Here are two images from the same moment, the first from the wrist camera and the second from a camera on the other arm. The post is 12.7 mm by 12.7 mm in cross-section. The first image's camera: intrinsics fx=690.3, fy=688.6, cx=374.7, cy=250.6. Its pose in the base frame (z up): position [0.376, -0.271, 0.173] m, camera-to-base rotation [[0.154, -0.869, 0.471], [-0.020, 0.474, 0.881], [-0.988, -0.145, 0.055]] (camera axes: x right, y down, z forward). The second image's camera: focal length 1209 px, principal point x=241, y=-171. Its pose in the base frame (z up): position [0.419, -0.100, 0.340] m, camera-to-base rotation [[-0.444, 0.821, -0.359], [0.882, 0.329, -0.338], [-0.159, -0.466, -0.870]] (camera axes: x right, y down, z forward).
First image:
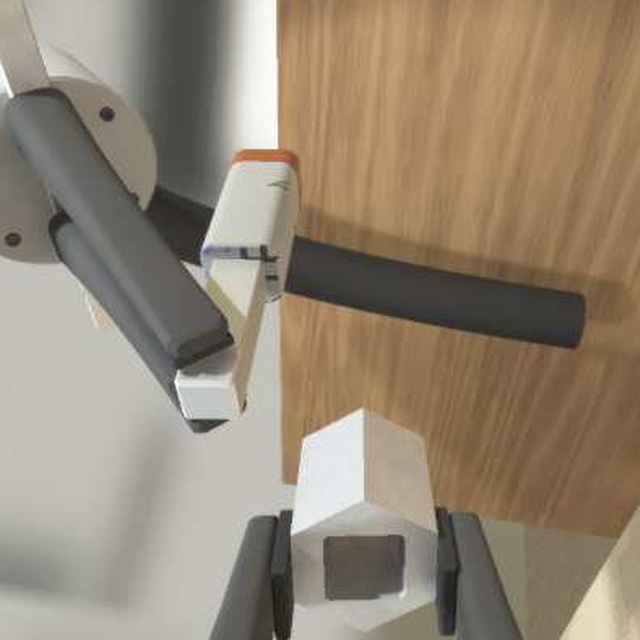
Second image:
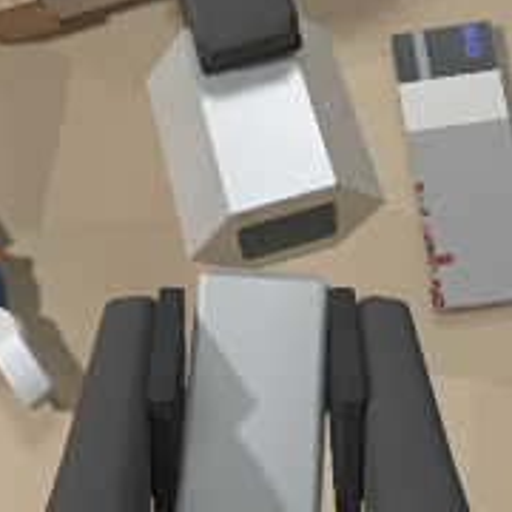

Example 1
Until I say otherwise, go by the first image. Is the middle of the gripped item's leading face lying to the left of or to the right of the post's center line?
right
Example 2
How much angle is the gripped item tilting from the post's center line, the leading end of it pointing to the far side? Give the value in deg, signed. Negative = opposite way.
19.9
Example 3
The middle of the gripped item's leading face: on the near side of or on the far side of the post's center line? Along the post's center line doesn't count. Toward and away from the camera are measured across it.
near side
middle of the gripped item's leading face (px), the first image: x=363, y=466
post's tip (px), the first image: x=207, y=403
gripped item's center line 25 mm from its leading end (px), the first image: x=364, y=561
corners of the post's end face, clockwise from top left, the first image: x=177, y=386, x=228, y=387, x=235, y=419, x=186, y=418
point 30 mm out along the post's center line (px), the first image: x=171, y=535
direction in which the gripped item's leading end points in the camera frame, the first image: [-0.02, -0.33, 0.94]
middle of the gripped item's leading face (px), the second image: x=288, y=232
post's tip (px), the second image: x=267, y=283
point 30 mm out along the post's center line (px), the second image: x=285, y=11
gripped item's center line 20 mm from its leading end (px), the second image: x=248, y=95
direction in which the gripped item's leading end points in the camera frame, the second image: [0.25, 0.76, -0.60]
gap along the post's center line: 14.7 mm
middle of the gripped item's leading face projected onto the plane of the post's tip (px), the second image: x=281, y=352
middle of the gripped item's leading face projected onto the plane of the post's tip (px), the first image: x=366, y=406
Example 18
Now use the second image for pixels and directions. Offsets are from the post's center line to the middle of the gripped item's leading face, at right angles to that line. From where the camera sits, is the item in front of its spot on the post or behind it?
behind
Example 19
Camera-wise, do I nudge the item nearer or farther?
nearer
